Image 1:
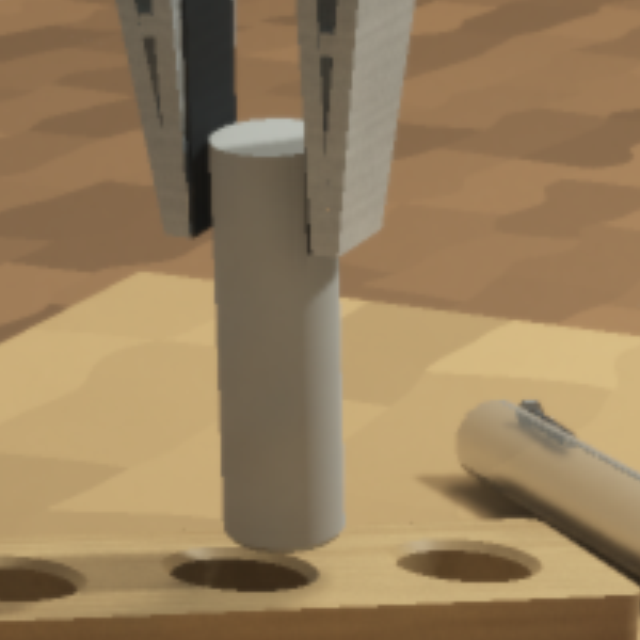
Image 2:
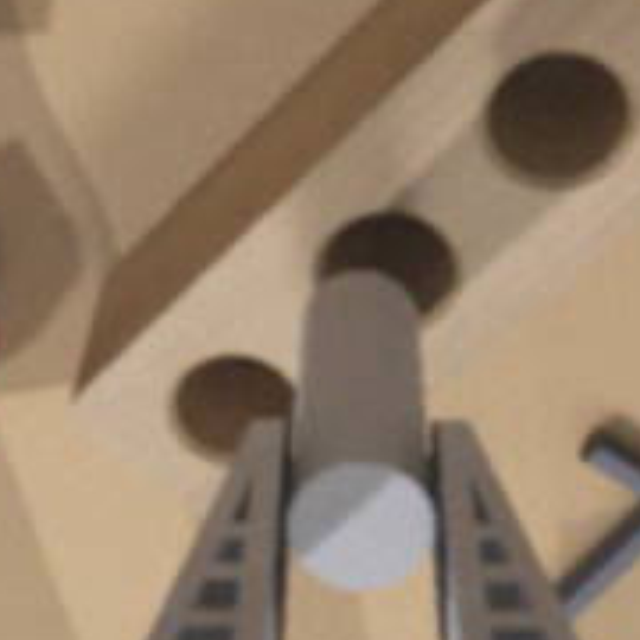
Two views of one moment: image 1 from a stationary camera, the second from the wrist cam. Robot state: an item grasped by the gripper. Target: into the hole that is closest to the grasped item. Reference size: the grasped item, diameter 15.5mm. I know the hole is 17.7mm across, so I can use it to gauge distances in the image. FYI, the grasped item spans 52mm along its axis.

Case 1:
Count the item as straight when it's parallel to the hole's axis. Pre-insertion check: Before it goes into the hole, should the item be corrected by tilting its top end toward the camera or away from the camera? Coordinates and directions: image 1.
Its top end should be tilted 7° away from the camera.

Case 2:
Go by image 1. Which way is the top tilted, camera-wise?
Toward the camera.

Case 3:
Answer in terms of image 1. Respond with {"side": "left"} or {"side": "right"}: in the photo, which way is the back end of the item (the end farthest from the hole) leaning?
{"side": "left"}

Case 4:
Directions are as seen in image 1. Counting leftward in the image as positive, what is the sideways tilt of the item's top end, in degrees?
5°

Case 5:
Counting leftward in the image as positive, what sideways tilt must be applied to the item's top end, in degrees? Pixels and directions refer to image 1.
-5°

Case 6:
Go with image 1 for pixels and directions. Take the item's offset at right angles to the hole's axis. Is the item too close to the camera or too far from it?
Too far

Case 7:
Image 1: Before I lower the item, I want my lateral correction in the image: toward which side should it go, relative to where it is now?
The left.
